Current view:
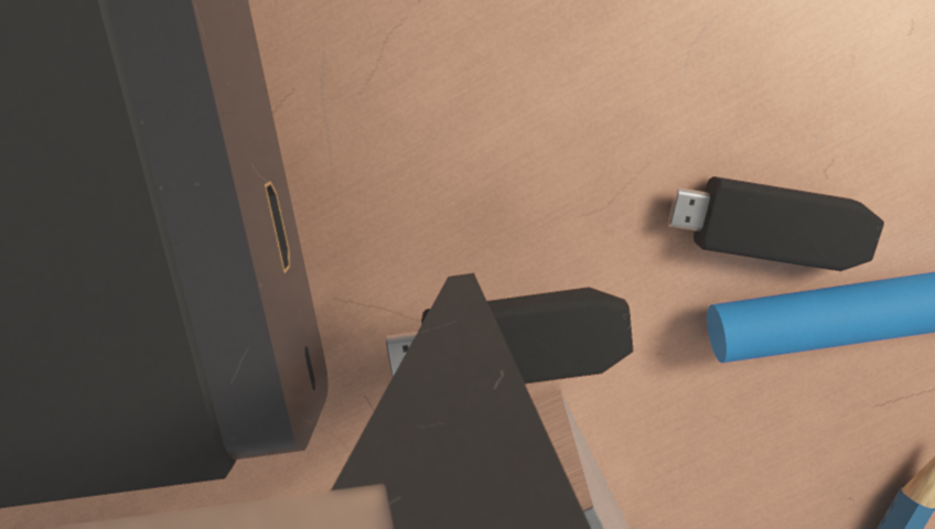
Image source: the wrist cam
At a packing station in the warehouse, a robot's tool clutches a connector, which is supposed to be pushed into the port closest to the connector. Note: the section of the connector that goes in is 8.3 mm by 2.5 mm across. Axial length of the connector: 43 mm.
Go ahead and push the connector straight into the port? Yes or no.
Yes. It's lined up and straight, so push it straight in.
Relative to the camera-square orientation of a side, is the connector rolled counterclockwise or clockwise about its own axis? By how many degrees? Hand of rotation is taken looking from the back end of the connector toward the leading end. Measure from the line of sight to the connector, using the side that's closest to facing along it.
21.9 deg counterclockwise
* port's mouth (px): [310, 368]
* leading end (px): [389, 357]
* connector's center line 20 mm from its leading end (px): [499, 343]
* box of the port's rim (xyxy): [304, 345, 315, 390]
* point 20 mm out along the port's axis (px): [419, 353]
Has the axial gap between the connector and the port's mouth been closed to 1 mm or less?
no
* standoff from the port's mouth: 14.6 mm
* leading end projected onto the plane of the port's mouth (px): [310, 368]
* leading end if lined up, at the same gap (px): [389, 357]
